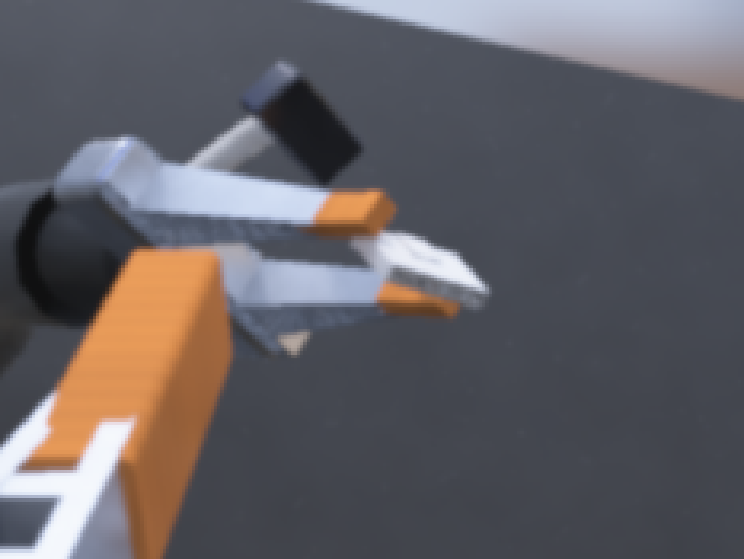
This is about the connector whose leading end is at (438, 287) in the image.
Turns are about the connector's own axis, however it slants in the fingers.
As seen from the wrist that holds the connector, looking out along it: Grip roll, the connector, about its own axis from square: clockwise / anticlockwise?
clockwise
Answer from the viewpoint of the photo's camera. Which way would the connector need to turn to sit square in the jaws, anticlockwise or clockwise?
clockwise
